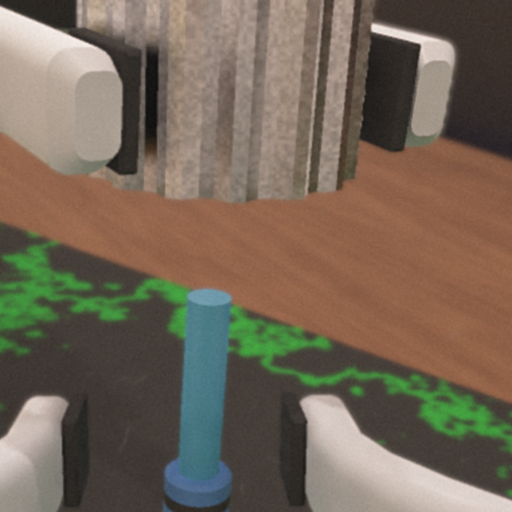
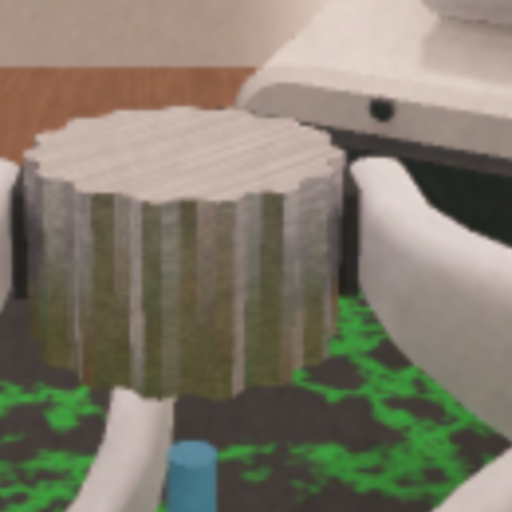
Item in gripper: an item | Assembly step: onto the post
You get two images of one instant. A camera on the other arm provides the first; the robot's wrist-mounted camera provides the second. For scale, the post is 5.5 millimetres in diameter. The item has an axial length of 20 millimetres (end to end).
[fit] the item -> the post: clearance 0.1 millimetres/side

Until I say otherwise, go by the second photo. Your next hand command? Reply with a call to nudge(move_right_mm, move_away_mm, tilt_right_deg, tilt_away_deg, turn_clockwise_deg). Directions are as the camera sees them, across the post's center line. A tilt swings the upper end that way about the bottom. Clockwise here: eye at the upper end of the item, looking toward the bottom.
nudge(0.8, 1.5, 0, 2, 0)
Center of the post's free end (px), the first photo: (209, 297)
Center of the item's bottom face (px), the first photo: (217, 166)
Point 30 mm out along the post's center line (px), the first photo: (225, 46)
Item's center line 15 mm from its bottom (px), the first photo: (223, 33)
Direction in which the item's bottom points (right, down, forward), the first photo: [-0.03, 0.91, 0.41]
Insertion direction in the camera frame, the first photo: [-0.05, 0.90, 0.43]
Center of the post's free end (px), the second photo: (191, 453)
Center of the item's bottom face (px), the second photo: (183, 325)
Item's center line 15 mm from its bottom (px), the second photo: (183, 193)
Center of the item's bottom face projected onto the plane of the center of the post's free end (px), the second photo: (183, 460)
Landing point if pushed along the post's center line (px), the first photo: (209, 292)
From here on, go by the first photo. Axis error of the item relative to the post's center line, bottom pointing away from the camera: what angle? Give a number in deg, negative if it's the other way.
-1
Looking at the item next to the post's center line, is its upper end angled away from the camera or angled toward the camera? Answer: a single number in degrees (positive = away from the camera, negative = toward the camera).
+1
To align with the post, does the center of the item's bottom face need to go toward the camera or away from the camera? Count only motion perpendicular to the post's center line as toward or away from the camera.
Toward
